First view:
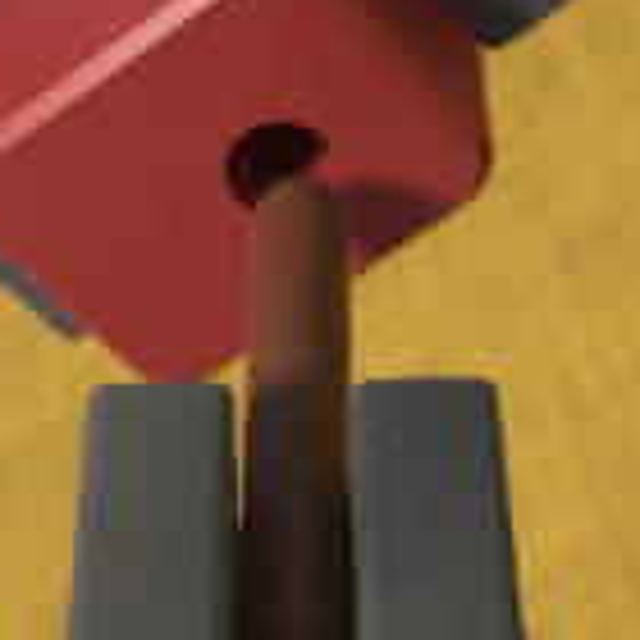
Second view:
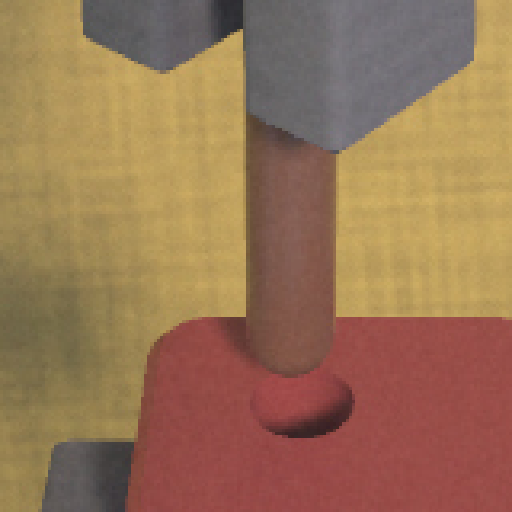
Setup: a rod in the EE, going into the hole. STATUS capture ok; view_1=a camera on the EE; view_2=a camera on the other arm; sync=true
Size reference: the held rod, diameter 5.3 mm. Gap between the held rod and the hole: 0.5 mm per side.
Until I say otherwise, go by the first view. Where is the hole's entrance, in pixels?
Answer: [281, 169]
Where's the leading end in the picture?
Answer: [302, 196]
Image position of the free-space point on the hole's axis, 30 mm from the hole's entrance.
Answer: [282, 576]
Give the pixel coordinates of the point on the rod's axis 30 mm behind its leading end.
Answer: [294, 614]
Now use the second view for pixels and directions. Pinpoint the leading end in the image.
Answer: [290, 365]
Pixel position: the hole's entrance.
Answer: [302, 402]
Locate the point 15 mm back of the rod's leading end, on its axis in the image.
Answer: [291, 160]
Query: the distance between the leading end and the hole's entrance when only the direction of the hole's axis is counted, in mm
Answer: 2 mm
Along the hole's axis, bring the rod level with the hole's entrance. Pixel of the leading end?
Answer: [291, 391]
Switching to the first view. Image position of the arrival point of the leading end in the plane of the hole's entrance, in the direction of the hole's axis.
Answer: [302, 173]
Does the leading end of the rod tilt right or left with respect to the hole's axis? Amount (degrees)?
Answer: right, 1°
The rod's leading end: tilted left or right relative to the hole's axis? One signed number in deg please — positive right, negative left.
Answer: 1
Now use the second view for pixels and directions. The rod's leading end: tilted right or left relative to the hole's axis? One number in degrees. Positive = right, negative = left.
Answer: -1
